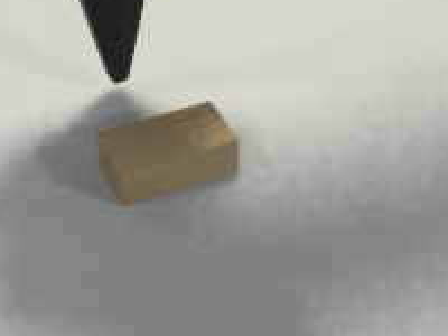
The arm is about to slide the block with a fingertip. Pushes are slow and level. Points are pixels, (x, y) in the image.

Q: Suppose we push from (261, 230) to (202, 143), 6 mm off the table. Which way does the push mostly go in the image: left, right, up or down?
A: up

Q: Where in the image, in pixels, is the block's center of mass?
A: (167, 152)

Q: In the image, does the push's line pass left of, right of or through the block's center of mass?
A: Right of it

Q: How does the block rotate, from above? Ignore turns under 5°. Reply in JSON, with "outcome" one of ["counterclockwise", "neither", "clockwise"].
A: {"outcome": "counterclockwise"}
